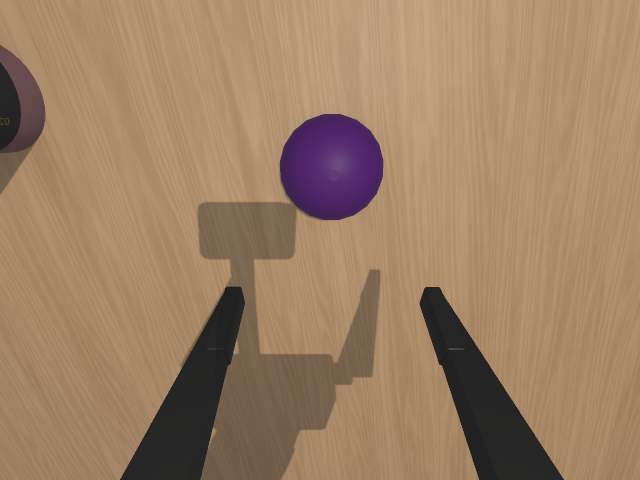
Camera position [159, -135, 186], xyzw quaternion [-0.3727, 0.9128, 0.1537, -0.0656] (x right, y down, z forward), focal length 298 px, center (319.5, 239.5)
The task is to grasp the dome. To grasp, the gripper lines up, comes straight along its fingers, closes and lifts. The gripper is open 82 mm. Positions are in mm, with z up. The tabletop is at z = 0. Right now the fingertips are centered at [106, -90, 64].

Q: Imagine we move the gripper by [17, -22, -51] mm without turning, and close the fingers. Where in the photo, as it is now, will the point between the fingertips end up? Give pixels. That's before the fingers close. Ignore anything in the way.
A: [335, 209]

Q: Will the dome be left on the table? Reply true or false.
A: true
